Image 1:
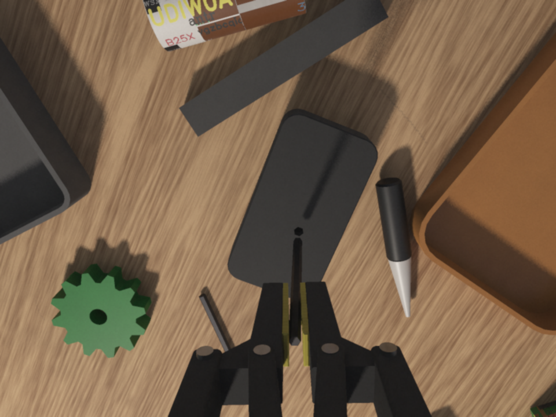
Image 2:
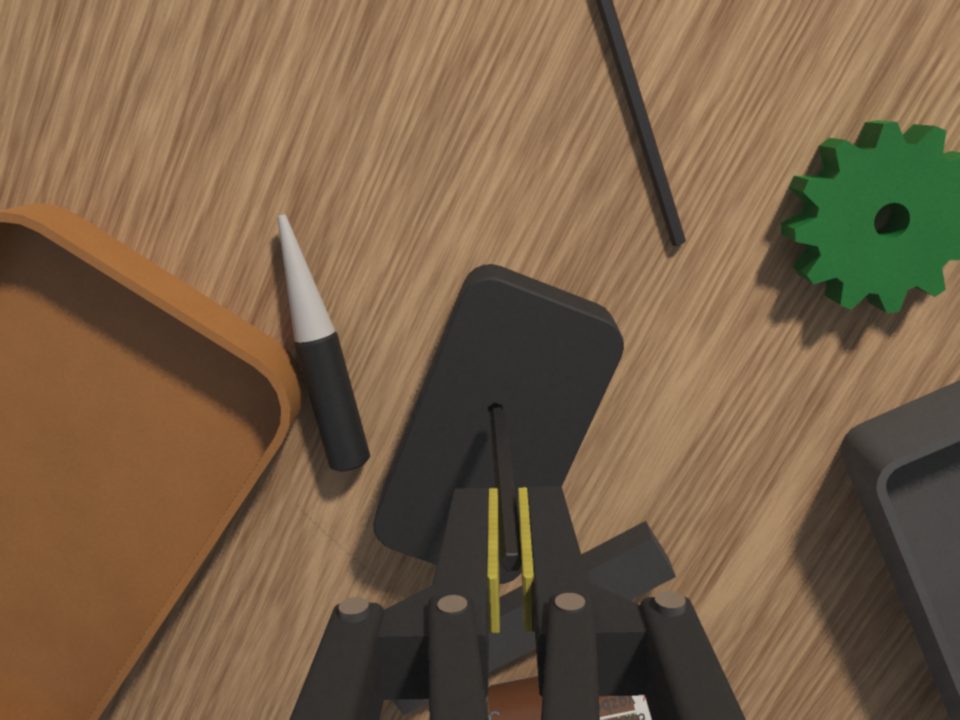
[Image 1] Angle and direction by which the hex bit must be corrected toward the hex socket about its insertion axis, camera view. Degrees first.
23° clockwise
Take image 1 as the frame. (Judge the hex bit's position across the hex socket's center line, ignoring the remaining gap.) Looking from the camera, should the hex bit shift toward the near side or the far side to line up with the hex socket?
Near side
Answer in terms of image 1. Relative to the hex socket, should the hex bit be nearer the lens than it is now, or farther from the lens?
Nearer
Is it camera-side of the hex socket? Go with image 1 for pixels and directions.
No.
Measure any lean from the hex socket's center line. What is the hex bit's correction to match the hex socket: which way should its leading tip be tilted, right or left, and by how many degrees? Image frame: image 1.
Left, 2 degrees
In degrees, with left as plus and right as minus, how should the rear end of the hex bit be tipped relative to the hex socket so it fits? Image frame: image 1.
-2°
